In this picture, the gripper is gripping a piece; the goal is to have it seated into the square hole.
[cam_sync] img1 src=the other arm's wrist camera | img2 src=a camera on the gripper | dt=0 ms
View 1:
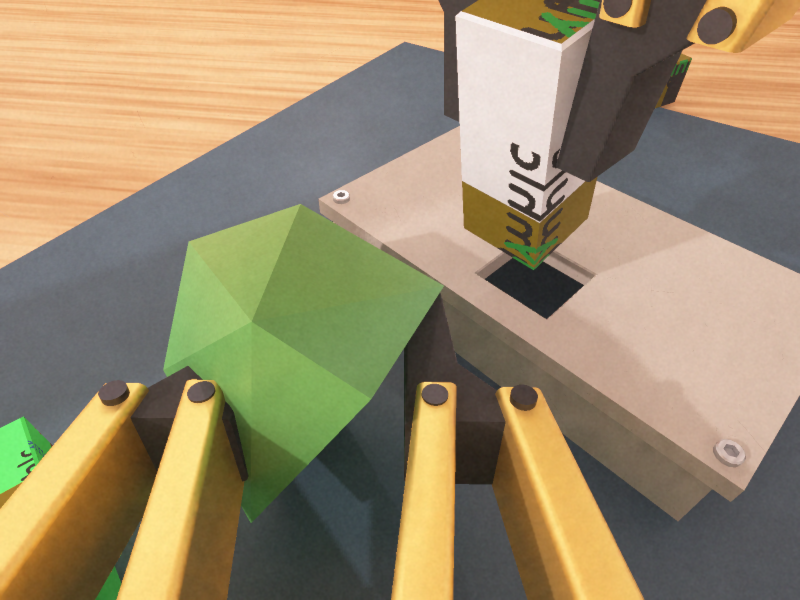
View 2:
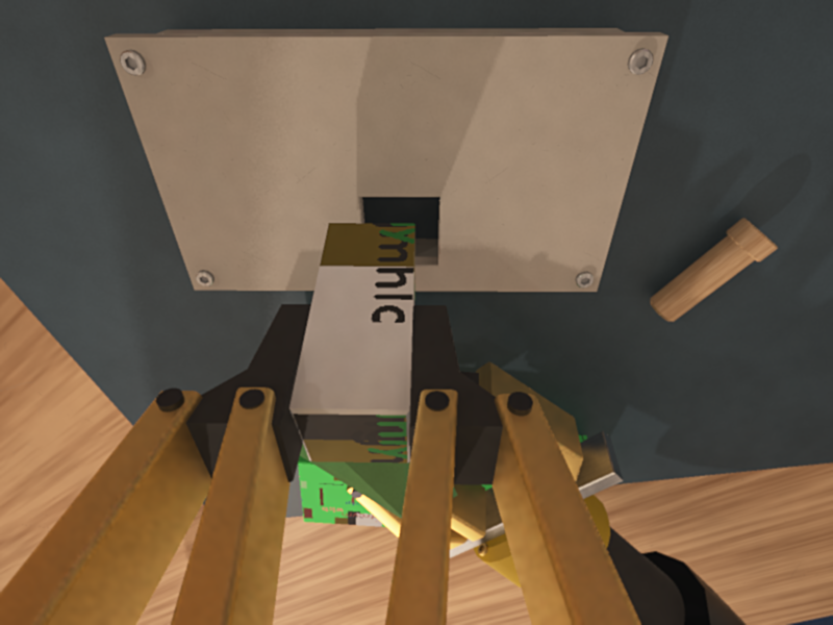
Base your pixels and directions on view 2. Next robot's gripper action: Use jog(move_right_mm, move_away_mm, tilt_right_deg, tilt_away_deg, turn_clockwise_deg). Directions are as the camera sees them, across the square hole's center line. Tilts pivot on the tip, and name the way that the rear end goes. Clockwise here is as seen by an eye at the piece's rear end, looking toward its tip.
jog(7.2, -0.5, -1, -11, 0)
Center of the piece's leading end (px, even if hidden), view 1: (524, 225)
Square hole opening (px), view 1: (535, 273)
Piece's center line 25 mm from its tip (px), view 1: (532, 150)
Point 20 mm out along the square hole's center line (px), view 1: (551, 217)
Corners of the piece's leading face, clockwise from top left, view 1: (467, 229), (517, 186), (583, 220), (532, 268)
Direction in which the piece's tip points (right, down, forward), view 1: [0.13, 0.59, 0.80]
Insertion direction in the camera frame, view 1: [0.00, 0.69, 0.72]
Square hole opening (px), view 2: (401, 233)
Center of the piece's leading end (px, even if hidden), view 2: (374, 253)
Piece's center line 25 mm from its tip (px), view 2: (367, 318)
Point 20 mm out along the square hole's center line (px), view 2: (398, 268)
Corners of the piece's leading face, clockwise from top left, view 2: (332, 223), (412, 224), (412, 280), (341, 280)
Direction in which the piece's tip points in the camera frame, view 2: [0.01, -0.75, 0.66]
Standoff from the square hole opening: 13 mm
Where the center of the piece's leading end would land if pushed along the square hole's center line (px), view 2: (378, 231)
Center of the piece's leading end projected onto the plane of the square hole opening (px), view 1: (516, 260)
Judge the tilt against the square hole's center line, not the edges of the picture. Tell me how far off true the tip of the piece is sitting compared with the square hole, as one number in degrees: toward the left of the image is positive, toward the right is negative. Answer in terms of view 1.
-5°
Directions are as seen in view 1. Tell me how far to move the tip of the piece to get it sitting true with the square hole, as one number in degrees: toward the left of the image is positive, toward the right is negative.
5°
